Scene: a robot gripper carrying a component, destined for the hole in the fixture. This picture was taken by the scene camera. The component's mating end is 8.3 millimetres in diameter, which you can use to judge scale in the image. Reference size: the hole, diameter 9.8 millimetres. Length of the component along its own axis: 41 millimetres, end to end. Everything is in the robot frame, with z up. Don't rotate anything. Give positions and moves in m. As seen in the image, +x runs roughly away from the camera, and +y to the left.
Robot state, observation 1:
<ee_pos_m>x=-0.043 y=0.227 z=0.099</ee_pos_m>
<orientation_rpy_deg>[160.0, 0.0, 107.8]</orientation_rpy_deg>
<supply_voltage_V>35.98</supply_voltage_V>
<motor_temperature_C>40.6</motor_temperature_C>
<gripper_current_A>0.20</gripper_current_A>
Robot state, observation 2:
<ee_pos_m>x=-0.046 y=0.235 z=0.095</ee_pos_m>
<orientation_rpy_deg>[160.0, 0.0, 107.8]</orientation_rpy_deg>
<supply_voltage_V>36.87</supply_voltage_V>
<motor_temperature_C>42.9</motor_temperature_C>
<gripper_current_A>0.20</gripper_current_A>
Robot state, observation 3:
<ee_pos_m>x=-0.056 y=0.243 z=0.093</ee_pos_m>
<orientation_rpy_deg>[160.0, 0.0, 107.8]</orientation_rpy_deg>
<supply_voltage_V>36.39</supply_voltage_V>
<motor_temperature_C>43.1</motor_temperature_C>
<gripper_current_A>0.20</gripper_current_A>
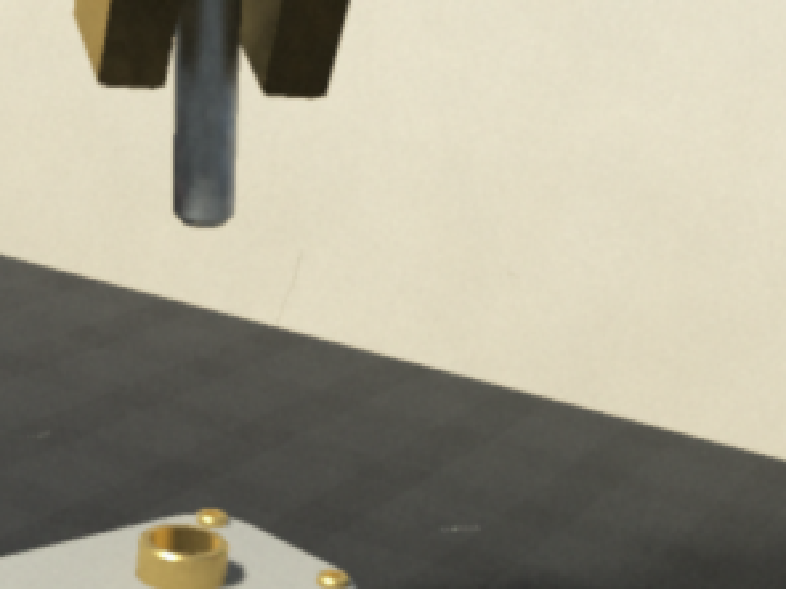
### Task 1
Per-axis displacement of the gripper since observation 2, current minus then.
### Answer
x=-0.010 y=0.008 z=-0.002
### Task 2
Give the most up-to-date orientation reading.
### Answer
[160.0, 0.0, 107.8]
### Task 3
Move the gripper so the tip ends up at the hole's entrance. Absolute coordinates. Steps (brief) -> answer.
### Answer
Now at x=-0.056 y=0.243 z=0.093
Move by x=-0.002 y=-0.002 z=-0.044
x: -0.056 - 0.002 = -0.058
y: 0.243 - 0.002 = 0.241
z: 0.093 - 0.044 = 0.049
Final answer: x=-0.058 y=0.241 z=0.049
